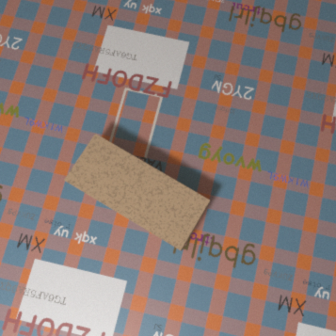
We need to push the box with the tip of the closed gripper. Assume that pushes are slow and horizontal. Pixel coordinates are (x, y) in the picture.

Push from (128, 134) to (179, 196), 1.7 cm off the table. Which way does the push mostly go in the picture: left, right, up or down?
down

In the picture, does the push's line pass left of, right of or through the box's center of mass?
Right of it

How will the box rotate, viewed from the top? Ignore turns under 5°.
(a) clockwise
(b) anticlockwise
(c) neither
a
